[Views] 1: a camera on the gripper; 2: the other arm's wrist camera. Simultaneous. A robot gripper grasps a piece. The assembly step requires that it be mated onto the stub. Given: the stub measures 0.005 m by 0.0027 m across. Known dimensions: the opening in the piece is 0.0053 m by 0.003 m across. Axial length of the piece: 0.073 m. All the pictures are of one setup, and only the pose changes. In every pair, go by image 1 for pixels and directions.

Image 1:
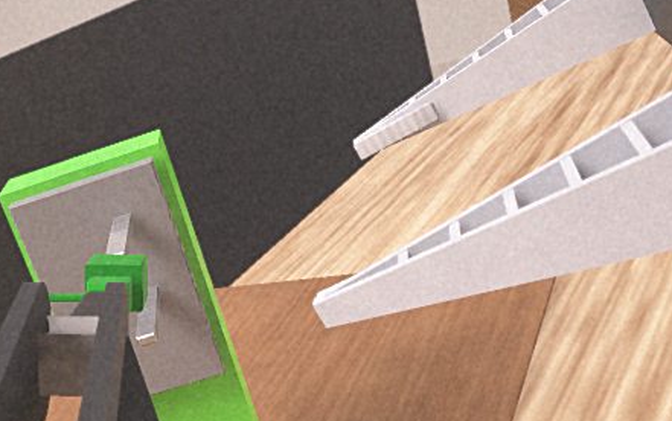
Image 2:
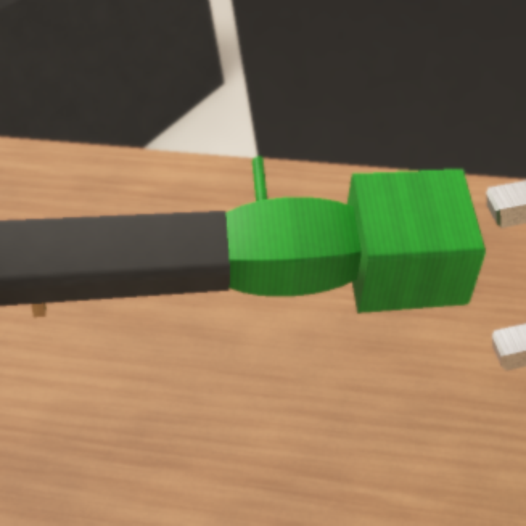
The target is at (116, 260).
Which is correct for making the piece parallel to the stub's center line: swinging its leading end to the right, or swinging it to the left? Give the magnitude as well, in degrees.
Left, 4.7°
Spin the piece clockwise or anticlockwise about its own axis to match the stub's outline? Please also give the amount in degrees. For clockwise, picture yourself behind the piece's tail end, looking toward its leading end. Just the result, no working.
Anticlockwise, 18.4°
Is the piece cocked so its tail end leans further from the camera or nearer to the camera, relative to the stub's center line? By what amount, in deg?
Nearer, 7.8°
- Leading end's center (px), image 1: (120, 276)
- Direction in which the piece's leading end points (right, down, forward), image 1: [0.05, -0.25, 0.97]

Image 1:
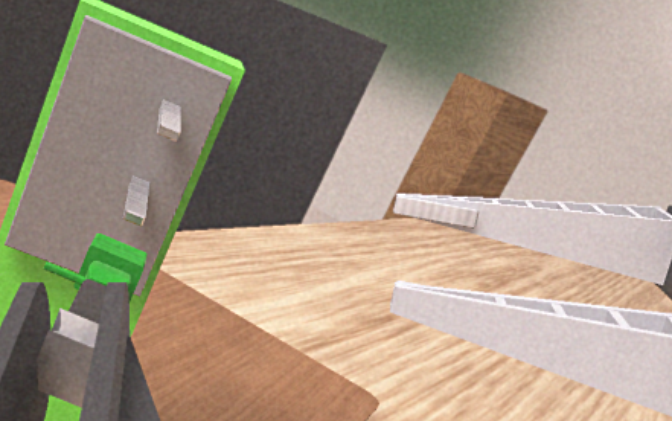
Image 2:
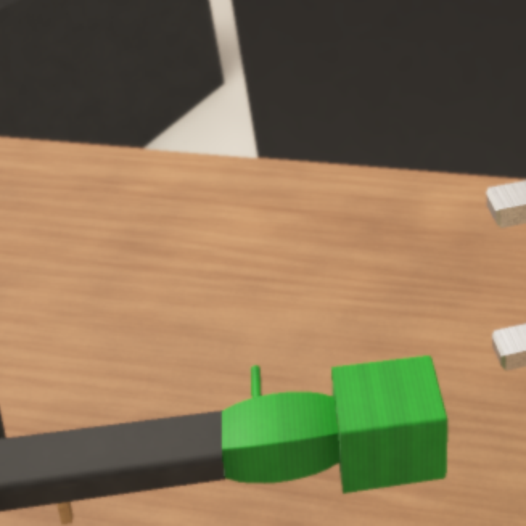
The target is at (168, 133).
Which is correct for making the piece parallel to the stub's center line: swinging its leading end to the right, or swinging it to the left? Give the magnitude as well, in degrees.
Left, 2.6°
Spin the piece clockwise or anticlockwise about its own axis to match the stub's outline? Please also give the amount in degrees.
Anticlockwise, 0.6°
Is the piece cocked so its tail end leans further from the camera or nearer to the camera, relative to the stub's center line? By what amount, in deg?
Nearer, 4.9°
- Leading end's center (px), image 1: (114, 262)
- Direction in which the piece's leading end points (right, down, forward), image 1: [0.03, -0.31, 0.95]

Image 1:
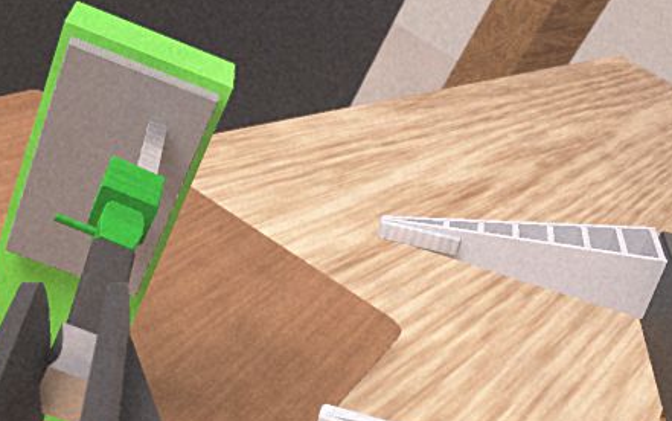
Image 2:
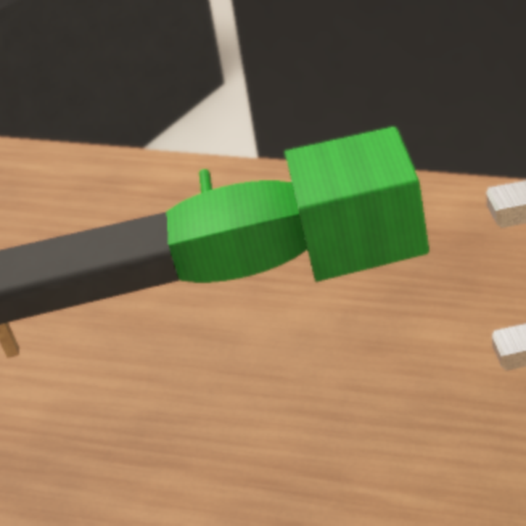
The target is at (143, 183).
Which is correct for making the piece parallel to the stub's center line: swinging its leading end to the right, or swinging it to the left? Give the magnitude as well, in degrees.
Left, 0.2°
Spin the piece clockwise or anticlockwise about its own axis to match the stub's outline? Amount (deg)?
Anticlockwise, 2.3°
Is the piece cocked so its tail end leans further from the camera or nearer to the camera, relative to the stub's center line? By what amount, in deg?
Further, 3.5°
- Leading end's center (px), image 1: (130, 185)
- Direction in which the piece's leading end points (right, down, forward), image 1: [0.10, -0.61, 0.79]

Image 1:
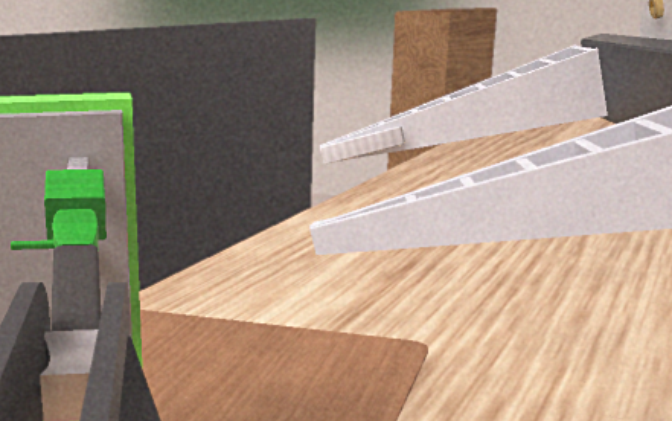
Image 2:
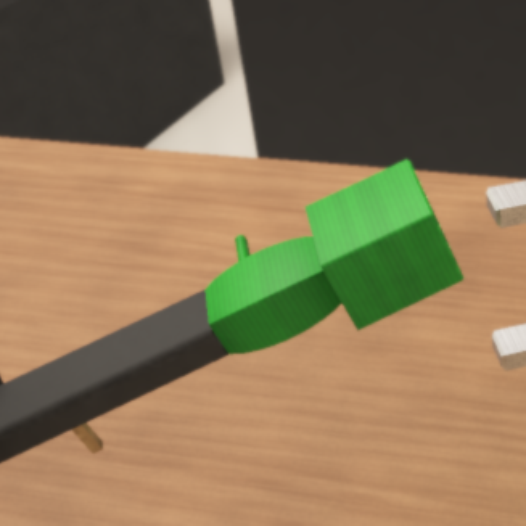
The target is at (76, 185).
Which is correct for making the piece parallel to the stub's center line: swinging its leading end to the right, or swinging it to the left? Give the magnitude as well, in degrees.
Right, 0.7°
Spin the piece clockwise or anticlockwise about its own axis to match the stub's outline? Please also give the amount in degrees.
Anticlockwise, 1.2°
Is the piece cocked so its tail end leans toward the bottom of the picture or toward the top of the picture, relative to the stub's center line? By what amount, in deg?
Down, 17.5°
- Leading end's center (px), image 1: (75, 190)
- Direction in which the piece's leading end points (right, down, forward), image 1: [-0.09, -0.59, 0.80]
